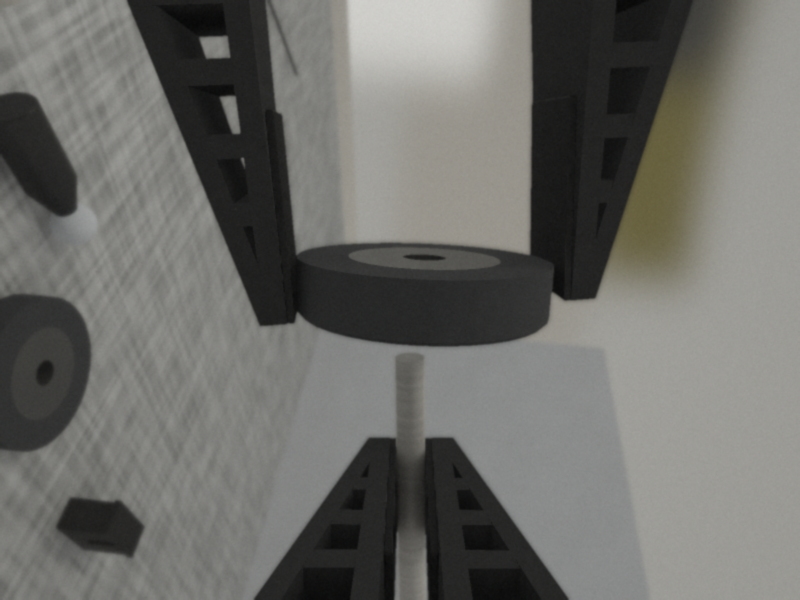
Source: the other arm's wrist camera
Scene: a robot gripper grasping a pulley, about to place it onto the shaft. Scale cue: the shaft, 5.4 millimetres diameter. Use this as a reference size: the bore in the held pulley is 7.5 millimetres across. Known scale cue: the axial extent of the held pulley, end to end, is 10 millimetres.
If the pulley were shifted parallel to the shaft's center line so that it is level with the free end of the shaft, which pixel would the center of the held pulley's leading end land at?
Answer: (422, 357)

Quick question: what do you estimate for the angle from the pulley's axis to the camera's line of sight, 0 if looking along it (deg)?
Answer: 77°

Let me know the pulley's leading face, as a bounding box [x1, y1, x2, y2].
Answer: [297, 288, 548, 348]

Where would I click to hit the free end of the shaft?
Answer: (409, 357)

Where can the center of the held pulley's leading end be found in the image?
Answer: (421, 312)

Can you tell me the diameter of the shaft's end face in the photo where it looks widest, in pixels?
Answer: 30 px

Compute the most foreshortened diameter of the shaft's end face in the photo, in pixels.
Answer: 10 px

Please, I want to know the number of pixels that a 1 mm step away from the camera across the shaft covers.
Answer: 1.9

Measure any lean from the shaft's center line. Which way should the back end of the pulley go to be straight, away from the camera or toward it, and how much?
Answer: Toward the camera, 2 degrees.

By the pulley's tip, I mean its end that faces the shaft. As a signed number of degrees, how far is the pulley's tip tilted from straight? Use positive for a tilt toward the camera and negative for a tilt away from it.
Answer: +2°

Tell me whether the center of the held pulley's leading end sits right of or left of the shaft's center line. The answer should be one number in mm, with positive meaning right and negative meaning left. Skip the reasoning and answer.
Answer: 2.3

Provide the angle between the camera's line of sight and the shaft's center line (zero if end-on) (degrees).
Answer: 70°

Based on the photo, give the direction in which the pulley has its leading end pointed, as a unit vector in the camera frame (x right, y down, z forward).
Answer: [-0.03, 0.98, 0.21]

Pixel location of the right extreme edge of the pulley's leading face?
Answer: (545, 317)
